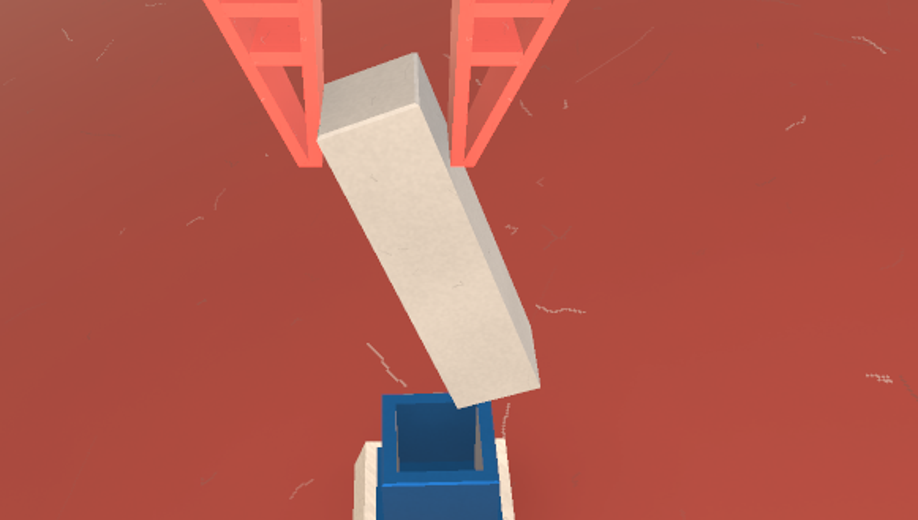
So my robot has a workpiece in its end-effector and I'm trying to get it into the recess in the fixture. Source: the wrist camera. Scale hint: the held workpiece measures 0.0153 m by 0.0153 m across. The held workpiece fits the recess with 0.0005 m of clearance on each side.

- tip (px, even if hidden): [495, 368]
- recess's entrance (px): [438, 435]
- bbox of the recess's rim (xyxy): [395, 401, 483, 472]
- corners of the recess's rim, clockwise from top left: [395, 403], [477, 401], [483, 469], [396, 472]
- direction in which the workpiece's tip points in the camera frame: [0.37, 0.71, 0.60]
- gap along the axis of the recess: 17.9 mm
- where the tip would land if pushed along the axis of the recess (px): [492, 428]
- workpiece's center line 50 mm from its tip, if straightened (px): [509, 143]
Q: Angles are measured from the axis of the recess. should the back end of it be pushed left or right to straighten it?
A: right
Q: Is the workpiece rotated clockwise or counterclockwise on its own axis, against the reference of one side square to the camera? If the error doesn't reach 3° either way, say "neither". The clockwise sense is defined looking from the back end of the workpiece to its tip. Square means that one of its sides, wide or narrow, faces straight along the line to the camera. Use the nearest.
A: clockwise
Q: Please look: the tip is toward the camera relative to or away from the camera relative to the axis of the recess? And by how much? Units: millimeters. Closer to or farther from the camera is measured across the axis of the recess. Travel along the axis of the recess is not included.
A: away, 2.3 mm
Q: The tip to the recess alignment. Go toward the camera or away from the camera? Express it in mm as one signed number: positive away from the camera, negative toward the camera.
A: -2.3
